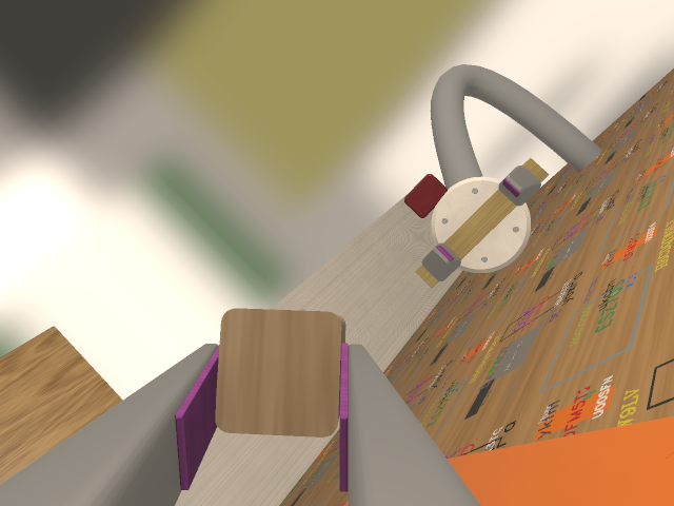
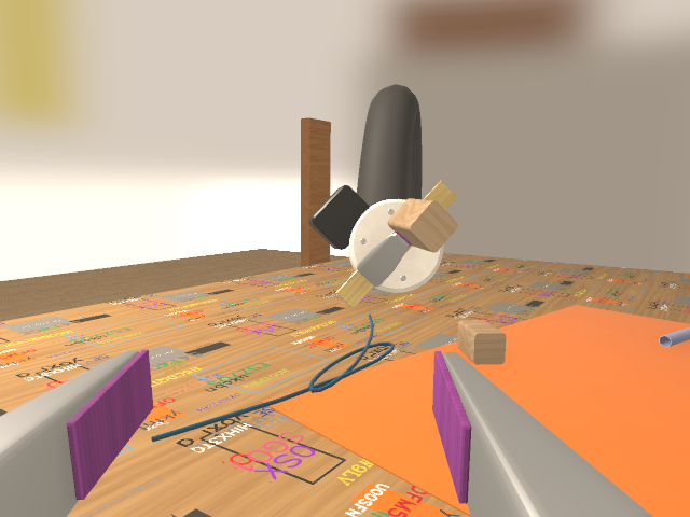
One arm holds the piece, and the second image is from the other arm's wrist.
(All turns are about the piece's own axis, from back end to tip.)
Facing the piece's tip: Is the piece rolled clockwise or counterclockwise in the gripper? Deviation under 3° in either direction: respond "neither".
neither

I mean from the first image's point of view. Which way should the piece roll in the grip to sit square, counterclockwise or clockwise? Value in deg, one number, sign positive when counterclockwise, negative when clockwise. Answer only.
2

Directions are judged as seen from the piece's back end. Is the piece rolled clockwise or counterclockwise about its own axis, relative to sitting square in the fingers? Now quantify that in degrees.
Clockwise, 2°
